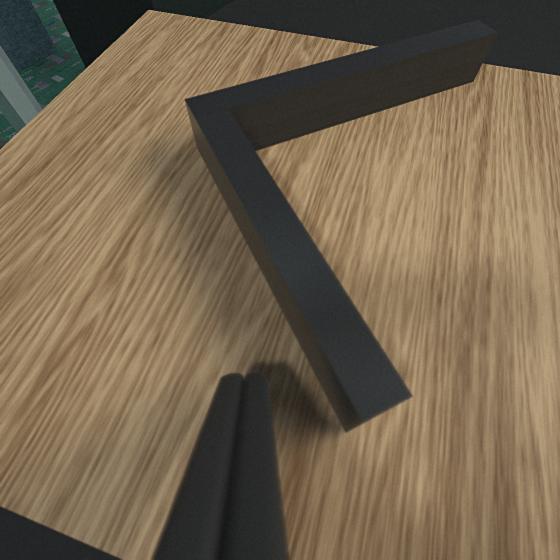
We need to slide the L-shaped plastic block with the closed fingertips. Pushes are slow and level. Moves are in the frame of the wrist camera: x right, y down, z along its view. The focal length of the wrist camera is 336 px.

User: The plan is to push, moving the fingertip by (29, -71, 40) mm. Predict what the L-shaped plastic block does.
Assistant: It slides, and turns counterclockwise by about 15° (seen from above).
